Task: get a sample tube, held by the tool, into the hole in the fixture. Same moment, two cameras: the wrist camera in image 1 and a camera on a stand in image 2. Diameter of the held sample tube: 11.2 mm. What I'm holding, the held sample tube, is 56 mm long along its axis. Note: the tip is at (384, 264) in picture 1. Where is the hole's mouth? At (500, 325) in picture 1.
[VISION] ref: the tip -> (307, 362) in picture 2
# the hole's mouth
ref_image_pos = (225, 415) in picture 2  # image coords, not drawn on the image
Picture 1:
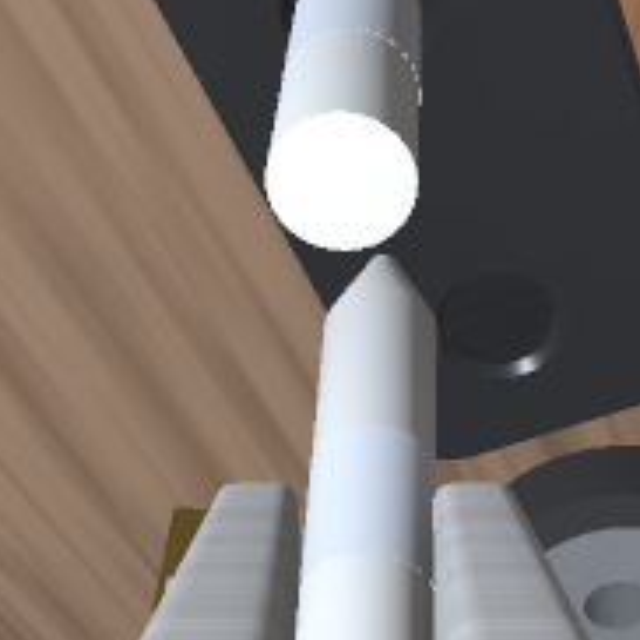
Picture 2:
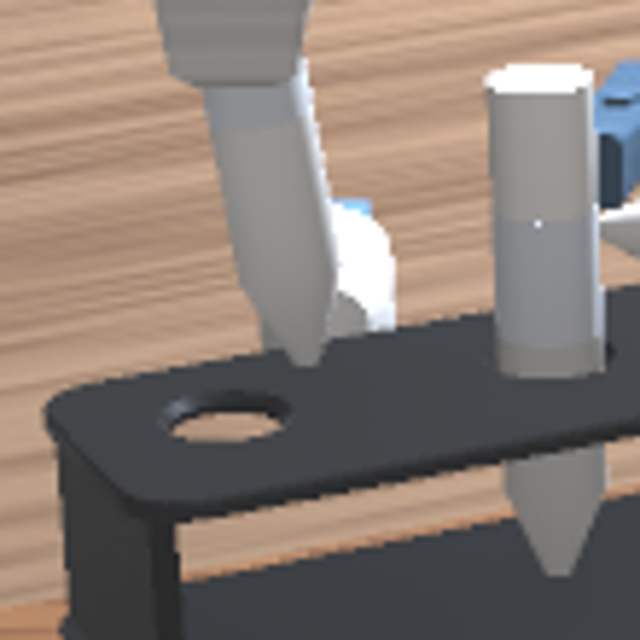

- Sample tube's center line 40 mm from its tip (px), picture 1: (367, 575)
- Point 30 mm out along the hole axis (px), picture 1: (512, 516)
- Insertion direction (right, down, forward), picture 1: [0.04, -0.69, 0.72]
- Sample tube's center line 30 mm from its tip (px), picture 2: (256, 96)
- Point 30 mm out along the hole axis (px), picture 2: (207, 140)
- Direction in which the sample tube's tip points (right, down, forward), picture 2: [0.19, 0.94, 0.28]
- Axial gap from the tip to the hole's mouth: 1 mm
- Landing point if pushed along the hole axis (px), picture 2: (308, 370)
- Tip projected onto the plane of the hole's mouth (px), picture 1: (384, 259)
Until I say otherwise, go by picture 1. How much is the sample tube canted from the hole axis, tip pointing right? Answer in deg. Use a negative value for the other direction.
1
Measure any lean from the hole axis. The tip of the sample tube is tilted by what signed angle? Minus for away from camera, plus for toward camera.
+7°
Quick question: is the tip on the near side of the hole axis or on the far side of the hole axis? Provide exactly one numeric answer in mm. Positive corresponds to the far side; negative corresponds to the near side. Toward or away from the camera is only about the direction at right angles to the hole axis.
-9
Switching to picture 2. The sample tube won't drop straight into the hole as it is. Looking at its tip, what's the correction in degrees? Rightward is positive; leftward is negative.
-7°
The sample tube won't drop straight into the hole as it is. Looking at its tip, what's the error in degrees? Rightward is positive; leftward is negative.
+7°
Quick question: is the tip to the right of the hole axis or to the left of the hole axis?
Right
